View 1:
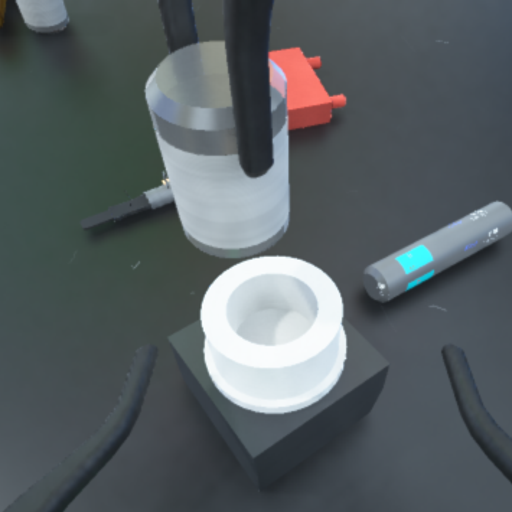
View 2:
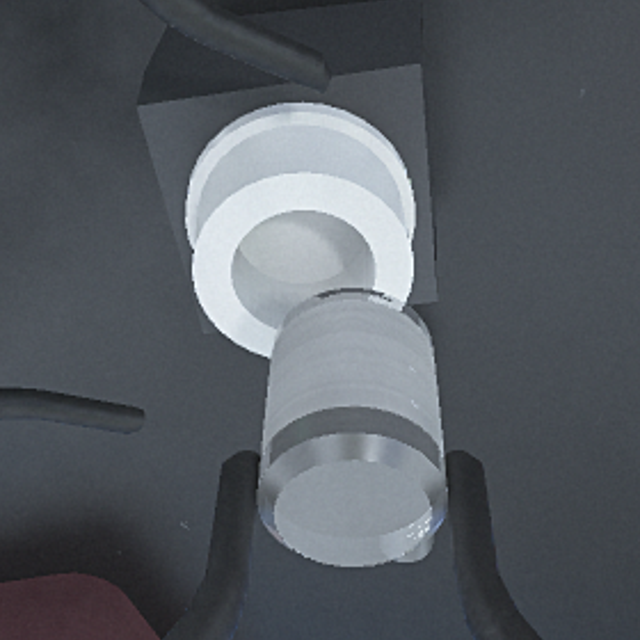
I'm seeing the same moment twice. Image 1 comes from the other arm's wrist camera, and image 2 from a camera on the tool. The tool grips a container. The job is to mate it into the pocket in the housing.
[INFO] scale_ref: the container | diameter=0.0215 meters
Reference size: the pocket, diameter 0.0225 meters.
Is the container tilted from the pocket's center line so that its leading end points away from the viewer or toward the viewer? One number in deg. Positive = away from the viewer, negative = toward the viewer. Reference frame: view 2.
1
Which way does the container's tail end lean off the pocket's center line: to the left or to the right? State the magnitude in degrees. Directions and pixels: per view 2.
left, 4°
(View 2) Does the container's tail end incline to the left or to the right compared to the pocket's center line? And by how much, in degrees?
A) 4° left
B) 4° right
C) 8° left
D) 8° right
A
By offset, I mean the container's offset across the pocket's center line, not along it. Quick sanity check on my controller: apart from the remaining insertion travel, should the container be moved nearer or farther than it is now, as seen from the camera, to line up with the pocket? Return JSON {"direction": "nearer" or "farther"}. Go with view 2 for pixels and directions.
{"direction": "farther"}
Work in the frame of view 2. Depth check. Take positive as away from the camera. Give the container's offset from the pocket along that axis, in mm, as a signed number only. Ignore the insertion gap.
-3.1
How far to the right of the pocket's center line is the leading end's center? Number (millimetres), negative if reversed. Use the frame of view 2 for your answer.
6.2
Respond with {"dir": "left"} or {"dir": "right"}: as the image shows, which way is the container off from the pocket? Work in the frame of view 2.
{"dir": "right"}
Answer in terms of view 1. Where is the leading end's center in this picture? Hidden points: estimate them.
(237, 224)
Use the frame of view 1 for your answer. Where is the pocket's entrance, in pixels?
(272, 307)
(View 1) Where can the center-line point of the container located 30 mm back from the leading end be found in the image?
(215, 80)
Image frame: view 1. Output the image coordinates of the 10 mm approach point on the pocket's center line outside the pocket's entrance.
(269, 279)
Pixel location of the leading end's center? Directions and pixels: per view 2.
(352, 346)
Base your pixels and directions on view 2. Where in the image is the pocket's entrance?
(303, 275)
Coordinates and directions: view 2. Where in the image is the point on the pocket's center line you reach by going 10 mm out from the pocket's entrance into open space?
(305, 313)
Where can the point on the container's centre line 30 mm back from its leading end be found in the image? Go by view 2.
(352, 509)
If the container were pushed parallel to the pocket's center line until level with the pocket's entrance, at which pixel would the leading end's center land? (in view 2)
(342, 255)
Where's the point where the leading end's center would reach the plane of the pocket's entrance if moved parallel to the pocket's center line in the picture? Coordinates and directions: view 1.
(248, 296)
